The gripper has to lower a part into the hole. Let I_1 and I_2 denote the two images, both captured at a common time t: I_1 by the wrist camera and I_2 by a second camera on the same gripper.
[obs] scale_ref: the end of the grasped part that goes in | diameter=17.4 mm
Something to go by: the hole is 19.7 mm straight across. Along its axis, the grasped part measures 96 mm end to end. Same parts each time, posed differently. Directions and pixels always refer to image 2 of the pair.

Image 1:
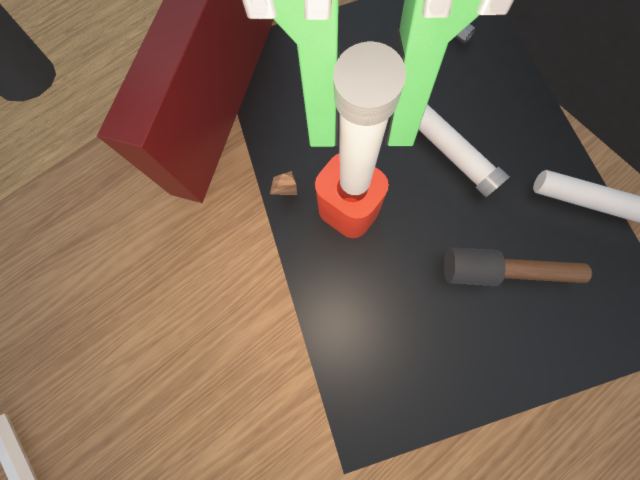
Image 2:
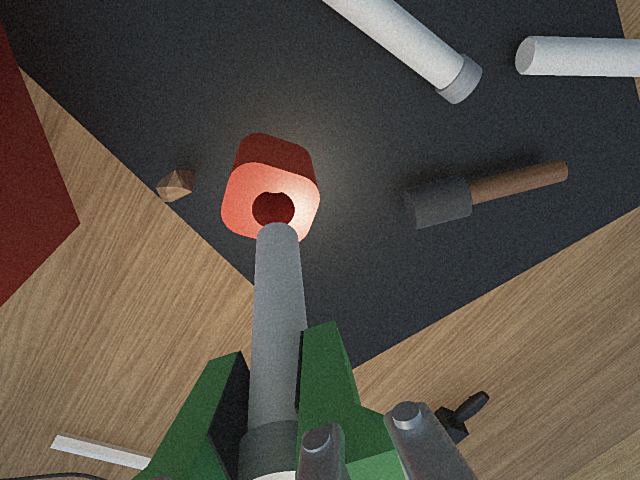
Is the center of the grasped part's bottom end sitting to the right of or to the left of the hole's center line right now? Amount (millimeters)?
Right, 1.9 mm

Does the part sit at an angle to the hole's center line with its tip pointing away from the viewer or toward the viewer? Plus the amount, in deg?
Toward, 6°

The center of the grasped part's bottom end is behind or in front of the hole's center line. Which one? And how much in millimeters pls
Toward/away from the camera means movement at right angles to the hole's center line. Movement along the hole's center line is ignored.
Behind, 3.7 mm

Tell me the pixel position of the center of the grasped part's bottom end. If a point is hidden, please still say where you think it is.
(277, 238)

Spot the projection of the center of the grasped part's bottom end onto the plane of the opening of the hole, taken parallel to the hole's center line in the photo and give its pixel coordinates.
(277, 217)

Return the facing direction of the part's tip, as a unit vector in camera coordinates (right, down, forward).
[-0.12, -0.58, 0.81]

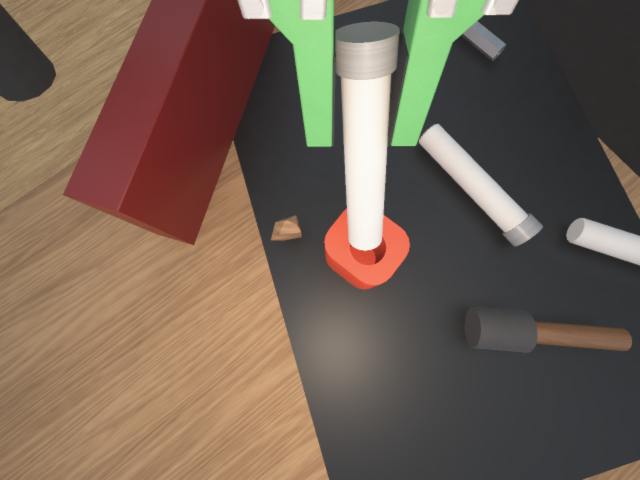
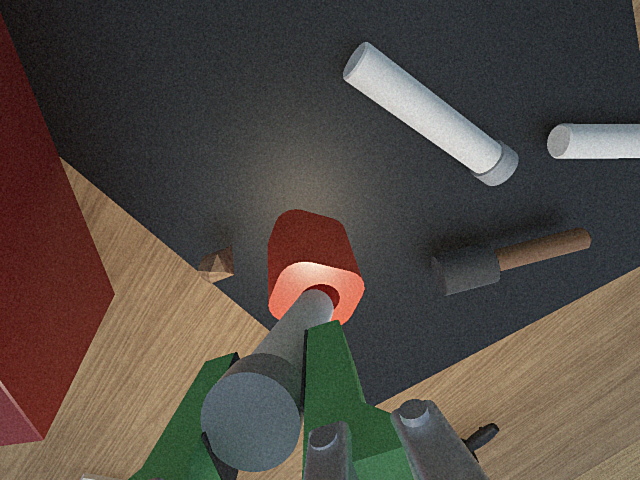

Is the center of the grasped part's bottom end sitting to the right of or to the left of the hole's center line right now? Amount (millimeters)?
Left, 2.8 mm

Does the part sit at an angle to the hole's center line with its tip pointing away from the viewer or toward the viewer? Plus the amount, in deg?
Away, 31°

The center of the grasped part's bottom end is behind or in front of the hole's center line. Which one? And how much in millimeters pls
In front, 2.6 mm

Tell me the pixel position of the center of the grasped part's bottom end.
(314, 307)

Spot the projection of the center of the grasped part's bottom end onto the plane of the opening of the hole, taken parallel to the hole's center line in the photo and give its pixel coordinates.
(312, 297)

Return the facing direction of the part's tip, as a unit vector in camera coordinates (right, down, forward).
[0.11, -0.06, 0.99]

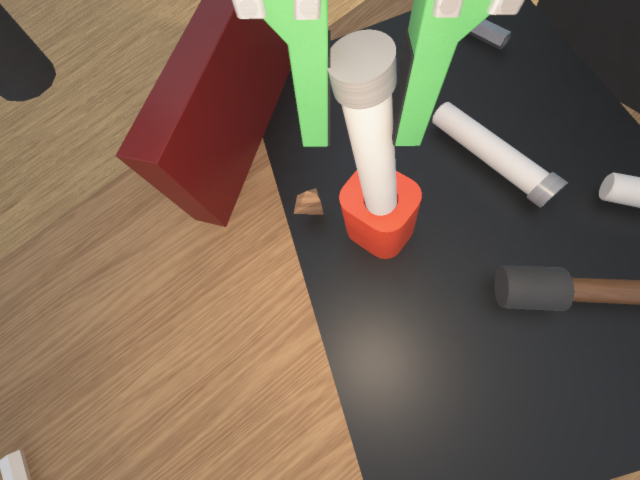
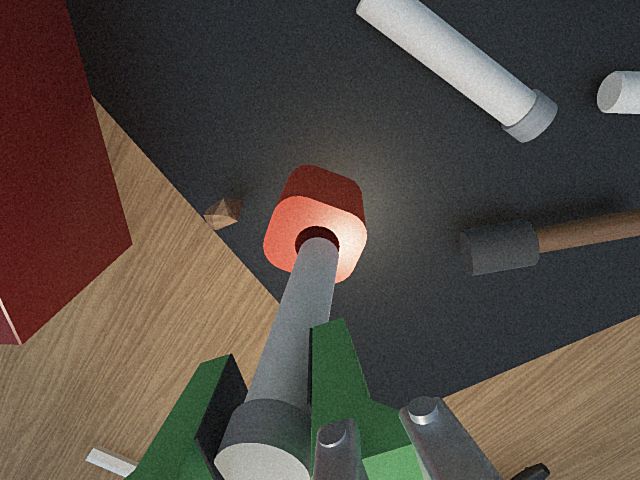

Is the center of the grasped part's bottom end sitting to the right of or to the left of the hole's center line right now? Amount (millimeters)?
Right, 1.3 mm

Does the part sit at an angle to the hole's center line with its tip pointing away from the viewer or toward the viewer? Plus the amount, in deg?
Toward, 1°

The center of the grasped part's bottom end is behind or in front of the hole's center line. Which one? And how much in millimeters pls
Behind, 2.7 mm

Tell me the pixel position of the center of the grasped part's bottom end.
(319, 254)

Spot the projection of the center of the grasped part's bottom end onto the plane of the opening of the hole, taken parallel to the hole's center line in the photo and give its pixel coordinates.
(319, 252)

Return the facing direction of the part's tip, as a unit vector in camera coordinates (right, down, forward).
[0.11, -0.45, 0.89]

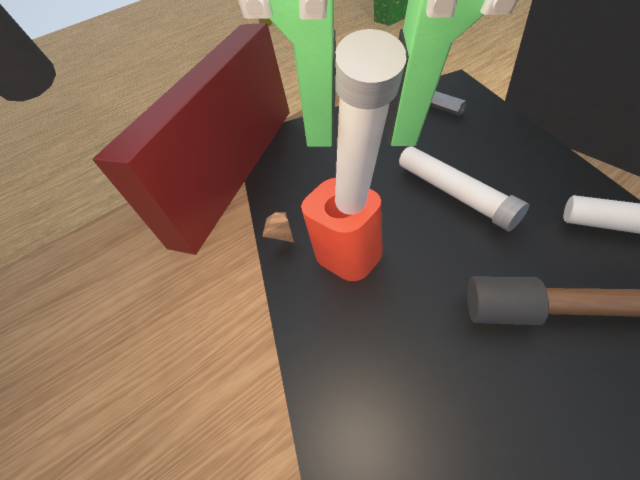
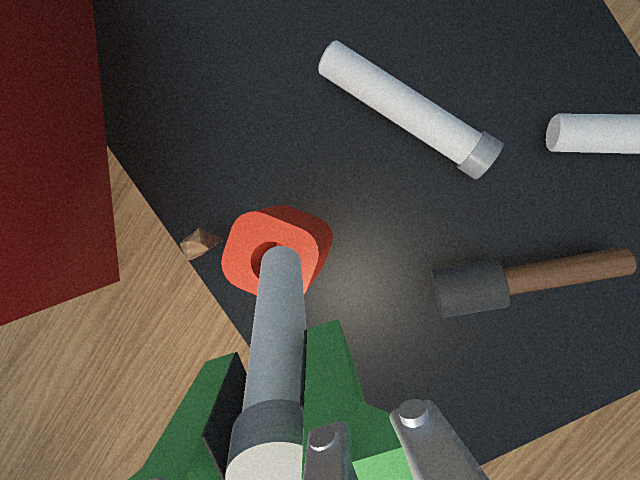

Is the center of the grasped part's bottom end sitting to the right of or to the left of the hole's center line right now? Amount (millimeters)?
Right, 5.5 mm

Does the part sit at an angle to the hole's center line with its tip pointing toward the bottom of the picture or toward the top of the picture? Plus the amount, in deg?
Up, 16°

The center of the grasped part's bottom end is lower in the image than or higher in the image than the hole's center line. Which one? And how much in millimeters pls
Higher, 1.1 mm

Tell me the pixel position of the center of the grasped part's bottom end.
(281, 262)

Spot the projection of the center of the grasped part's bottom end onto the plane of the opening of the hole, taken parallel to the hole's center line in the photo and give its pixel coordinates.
(283, 261)

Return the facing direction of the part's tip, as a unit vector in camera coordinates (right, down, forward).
[-0.09, -0.41, 0.91]

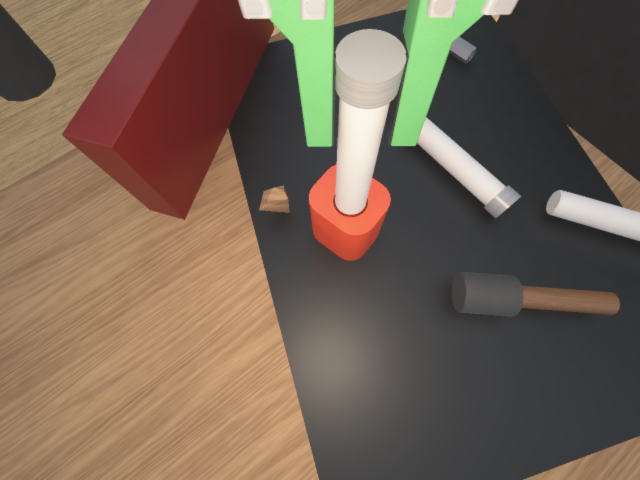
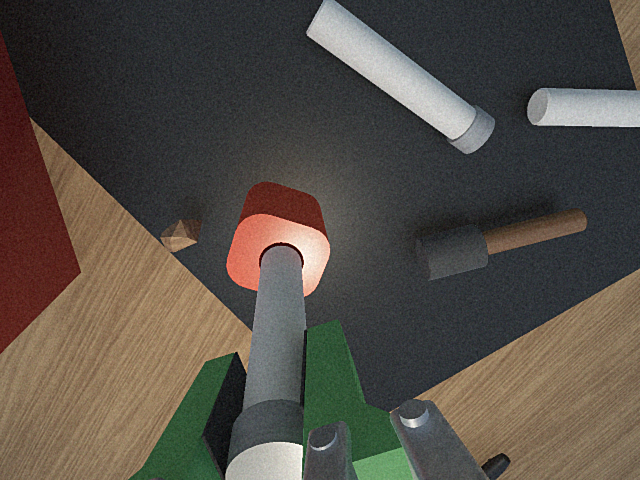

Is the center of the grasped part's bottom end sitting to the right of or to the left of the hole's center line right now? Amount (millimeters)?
0.0 mm

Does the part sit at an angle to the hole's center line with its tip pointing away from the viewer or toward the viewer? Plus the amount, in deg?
0°

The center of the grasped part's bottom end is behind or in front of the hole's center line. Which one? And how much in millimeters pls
0.0 mm

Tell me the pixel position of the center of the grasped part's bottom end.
(281, 262)

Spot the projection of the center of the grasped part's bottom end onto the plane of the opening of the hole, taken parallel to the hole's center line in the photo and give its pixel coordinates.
(281, 262)

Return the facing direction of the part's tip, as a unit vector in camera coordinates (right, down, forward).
[-0.09, -0.41, 0.91]

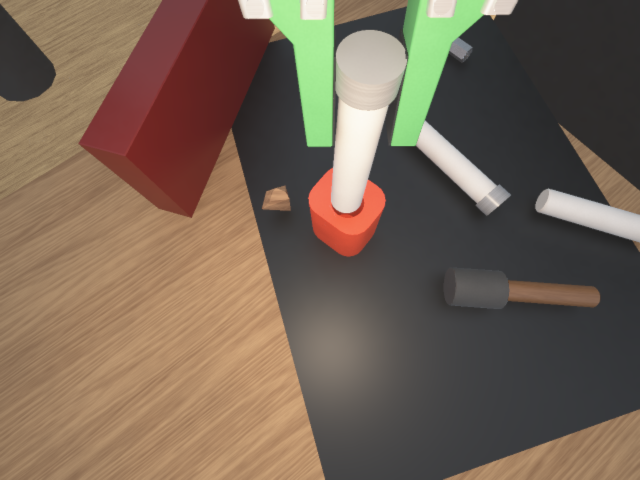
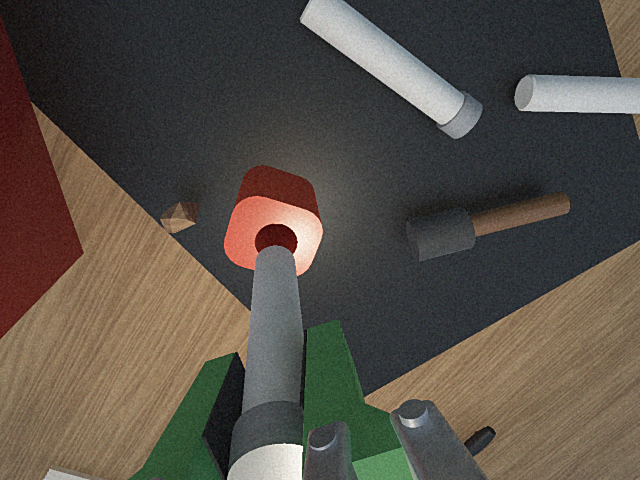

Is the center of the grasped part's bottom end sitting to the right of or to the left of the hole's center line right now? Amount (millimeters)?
Left, 0.1 mm

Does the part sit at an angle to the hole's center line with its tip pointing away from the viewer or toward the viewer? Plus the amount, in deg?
Away, 2°

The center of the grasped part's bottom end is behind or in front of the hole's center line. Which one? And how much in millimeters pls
Behind, 3.7 mm

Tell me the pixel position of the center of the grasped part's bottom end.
(275, 262)

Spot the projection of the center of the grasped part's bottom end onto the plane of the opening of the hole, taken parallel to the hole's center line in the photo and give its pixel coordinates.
(275, 249)

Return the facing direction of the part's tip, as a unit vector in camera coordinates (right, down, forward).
[-0.12, -0.41, 0.90]
